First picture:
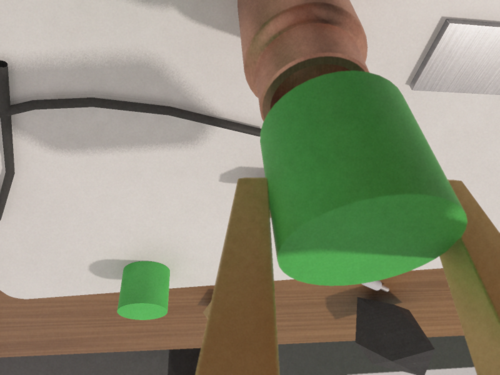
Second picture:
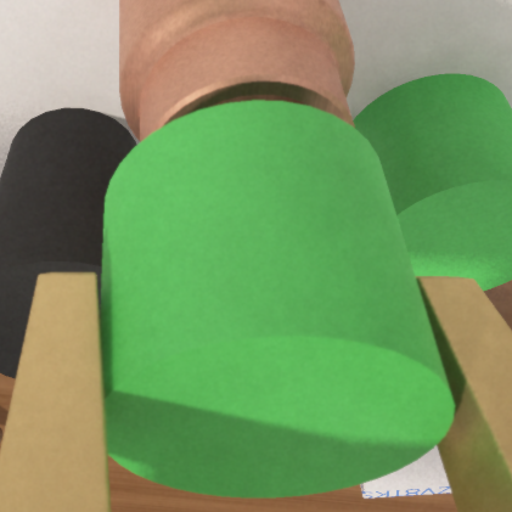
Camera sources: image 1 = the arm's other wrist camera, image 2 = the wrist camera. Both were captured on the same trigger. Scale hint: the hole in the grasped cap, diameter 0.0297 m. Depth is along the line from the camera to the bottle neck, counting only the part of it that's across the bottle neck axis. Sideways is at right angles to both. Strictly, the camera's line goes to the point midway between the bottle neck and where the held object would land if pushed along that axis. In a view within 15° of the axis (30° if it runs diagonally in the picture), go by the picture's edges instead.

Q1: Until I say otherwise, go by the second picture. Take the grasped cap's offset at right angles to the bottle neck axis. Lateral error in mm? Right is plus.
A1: -2 mm
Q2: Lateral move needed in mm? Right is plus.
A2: 2 mm
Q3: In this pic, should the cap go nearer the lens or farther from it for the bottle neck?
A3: Farther
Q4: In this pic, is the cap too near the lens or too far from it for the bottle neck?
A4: Too near
